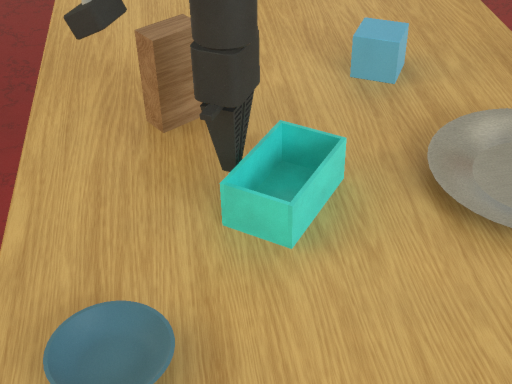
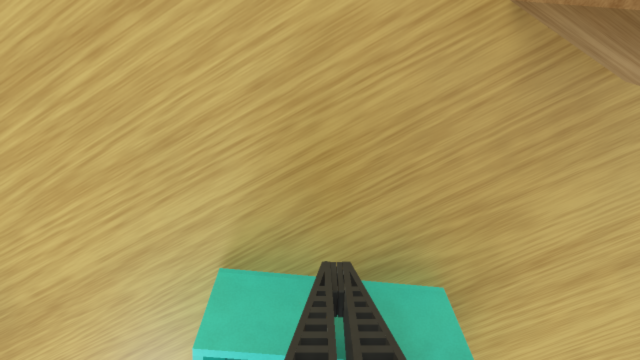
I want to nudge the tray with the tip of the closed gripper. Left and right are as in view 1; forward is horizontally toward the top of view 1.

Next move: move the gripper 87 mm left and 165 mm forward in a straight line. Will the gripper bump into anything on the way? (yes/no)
yes
